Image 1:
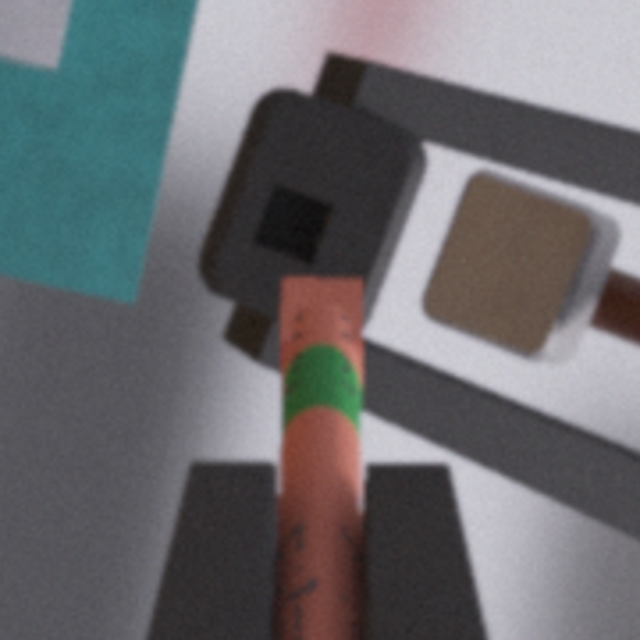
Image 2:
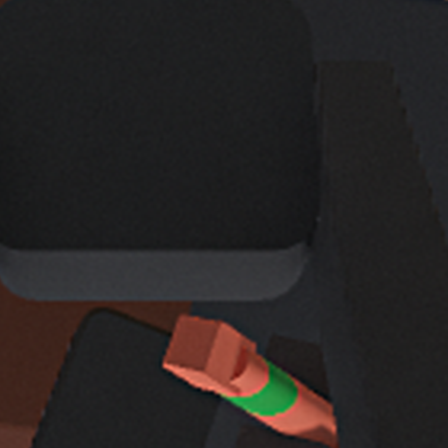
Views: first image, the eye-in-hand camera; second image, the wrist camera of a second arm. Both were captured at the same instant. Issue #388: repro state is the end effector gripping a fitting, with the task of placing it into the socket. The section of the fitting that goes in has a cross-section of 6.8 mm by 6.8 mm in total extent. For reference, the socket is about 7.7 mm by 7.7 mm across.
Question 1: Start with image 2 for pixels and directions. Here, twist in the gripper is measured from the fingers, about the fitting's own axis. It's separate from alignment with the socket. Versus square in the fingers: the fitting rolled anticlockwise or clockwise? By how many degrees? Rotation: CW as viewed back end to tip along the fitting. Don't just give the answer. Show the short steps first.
Across its tip, its midline runs from (182, 369) to (200, 317)
Square in the fingers, that would run from (182, 369) to (200, 317)
So it's rolled about 0°
=> 0°
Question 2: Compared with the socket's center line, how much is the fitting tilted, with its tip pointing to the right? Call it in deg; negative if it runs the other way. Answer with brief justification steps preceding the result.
Tip at (191, 343)
30 mm back along its center line: (308, 419)
If it were straight, that would be at (186, 395)
The difference has a component of 121.1 px to the right
At about 7.25 px/mm, that's 121.1 / 7.25 = 16.7 mm
Its back end leans asin(16.7 / 30) = 34° that way, so its tip points to the left
=> -34
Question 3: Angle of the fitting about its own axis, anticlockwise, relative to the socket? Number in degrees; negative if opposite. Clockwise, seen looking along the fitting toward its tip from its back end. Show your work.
Across its tip, its midline runs from (182, 369) to (200, 317)
Matched to the socket, that would run from (190, 369) to (192, 317)
So it's rolled about 21° anticlockwise
=> 21
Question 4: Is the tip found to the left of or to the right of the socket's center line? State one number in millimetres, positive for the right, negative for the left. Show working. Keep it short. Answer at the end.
Tip at (191, 343), socket at (170, 164)
Gap along the axis ≈ 59.6 mm
Pushed straight in, it lands at (208, 178)
Its miss has a component of 38.7 px to the right
Scale that way ≈ 11.19 px/mm
Offset = 38.7 / 11.19 = 3.5 mm
=> 3.5
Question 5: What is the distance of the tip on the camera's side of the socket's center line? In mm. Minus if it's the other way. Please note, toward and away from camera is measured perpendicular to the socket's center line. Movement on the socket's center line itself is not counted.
1.1
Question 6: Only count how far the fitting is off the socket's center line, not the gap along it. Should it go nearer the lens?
No
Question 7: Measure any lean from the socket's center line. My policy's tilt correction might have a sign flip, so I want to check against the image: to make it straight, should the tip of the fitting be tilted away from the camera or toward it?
The tip should be tilted toward the camera.
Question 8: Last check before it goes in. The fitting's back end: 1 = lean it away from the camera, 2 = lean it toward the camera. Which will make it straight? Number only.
1
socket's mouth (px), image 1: (293, 224)
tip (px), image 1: (322, 307)
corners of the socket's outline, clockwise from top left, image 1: (274, 183), (334, 205), (312, 266), (252, 244)
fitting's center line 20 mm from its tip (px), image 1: (320, 472)
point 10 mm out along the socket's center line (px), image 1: (296, 230)
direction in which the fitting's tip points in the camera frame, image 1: [0.01, -0.69, 0.73]
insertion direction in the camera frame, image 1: [-0.05, -0.16, 0.99]
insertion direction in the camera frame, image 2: [0.00, -0.44, -0.90]
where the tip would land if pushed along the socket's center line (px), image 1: (294, 255)
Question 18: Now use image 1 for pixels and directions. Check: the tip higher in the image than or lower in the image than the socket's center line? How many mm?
lower, 3.6 mm
